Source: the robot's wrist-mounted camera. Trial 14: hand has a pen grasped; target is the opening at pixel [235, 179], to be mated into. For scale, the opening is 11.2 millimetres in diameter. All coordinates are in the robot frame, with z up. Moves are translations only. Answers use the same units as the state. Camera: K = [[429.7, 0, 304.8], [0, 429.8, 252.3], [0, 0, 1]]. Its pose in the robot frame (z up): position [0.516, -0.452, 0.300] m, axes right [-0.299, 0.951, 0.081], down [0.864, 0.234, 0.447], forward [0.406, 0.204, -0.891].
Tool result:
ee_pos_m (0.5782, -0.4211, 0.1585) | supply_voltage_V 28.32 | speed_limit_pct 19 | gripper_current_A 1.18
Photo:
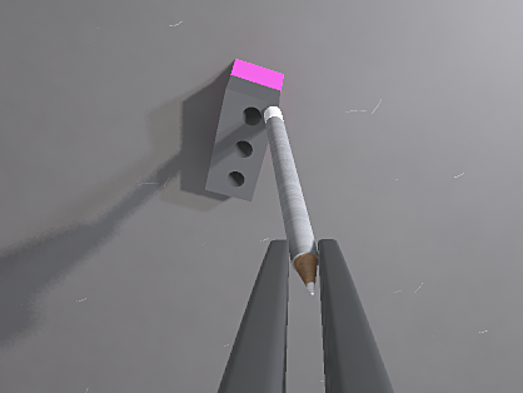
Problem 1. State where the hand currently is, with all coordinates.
(0.5782, -0.4211, 0.1585)
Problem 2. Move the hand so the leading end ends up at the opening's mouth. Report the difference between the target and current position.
(0.0473, -0.0112, -0.0110)
